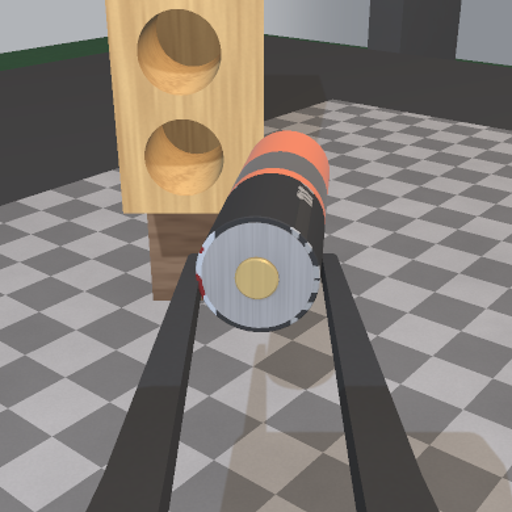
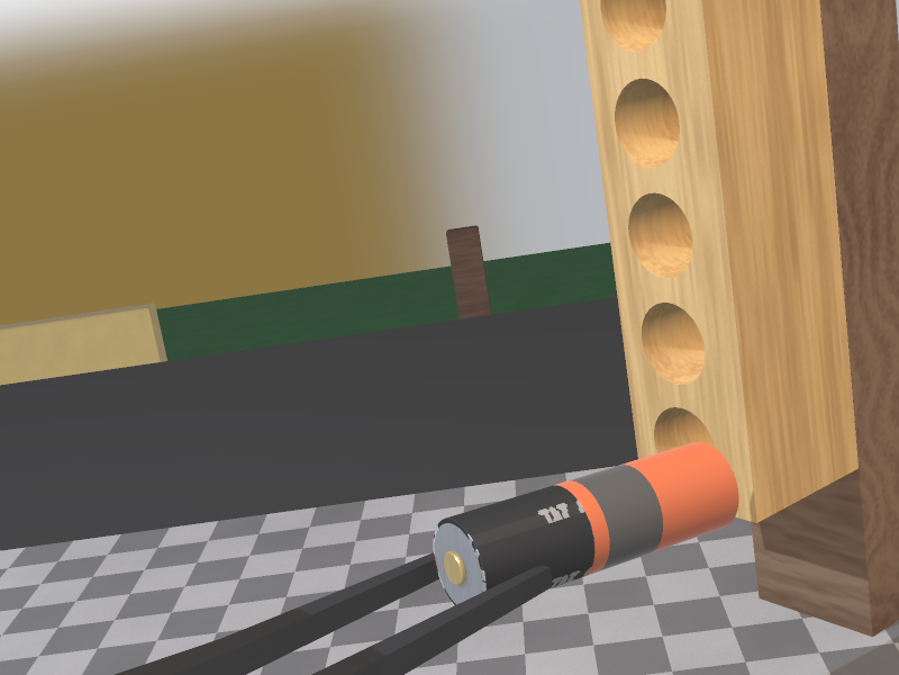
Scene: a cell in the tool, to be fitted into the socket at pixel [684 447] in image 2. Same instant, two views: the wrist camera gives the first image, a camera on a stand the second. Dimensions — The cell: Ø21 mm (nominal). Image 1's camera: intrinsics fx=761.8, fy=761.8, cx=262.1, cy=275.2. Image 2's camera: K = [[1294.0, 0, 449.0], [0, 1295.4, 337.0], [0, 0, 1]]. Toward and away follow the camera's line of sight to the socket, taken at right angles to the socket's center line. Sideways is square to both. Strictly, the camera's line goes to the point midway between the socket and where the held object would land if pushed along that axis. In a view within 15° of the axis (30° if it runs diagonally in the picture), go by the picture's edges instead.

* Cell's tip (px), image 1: (287, 172)
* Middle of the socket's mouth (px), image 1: (184, 158)
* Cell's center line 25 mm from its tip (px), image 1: (279, 200)
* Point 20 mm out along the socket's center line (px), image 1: (176, 182)
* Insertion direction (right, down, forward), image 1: [0.00, -0.44, 0.90]
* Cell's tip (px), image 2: (708, 484)
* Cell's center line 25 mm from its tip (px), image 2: (625, 512)
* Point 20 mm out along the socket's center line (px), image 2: (631, 472)
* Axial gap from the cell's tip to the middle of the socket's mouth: 21.7 mm
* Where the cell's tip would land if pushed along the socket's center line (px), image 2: (768, 455)
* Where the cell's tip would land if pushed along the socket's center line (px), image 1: (285, 147)
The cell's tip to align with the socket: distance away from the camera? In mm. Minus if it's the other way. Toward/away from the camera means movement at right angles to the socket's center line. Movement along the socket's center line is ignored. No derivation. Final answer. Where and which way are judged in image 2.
26.2
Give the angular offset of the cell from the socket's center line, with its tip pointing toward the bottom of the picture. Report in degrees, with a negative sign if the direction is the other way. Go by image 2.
6
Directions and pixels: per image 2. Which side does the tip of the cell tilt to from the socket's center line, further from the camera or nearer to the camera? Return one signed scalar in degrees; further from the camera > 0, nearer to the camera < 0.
-3
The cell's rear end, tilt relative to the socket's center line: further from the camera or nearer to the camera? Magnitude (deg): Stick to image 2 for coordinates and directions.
Further, 3°
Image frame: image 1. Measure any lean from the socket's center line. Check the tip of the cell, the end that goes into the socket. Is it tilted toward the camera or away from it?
Away from it
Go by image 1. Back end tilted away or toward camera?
toward
